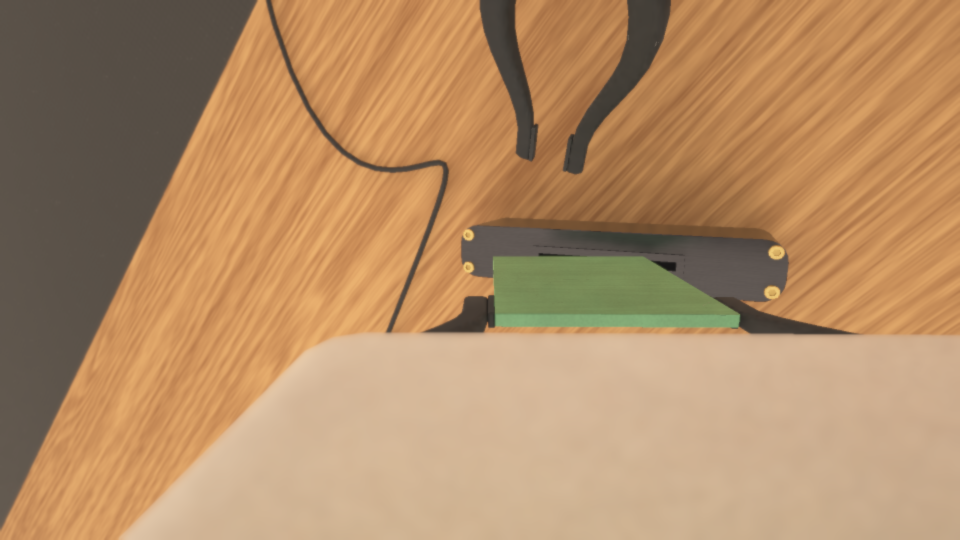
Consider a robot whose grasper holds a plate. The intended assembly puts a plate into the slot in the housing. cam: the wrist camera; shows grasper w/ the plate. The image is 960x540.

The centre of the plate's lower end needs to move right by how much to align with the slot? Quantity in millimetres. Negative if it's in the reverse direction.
10.8

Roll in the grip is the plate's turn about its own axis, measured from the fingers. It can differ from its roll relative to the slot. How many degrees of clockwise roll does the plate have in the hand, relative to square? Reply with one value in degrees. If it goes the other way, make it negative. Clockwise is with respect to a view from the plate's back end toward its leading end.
0.0

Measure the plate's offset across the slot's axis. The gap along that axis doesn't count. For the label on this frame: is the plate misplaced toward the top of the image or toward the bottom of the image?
Top

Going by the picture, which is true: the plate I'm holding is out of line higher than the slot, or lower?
higher

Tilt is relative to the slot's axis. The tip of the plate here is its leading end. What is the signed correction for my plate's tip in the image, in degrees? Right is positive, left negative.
22.1°
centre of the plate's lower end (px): x=568, y=260
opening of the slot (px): x=604, y=261
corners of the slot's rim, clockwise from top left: x=538, y=252, x=676, y=262, x=675, y=271, x=538, y=261
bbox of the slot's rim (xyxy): [538, 252, 676, 271]
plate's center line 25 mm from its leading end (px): x=577, y=271
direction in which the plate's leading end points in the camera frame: [0.01, -0.20, 0.98]

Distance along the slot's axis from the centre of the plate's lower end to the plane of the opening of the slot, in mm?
Hard to tell when looking along the axis: roughly 25 to 53 mm. A side view would help.
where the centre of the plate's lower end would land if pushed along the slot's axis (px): x=583, y=250
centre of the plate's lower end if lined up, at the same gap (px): x=591, y=274
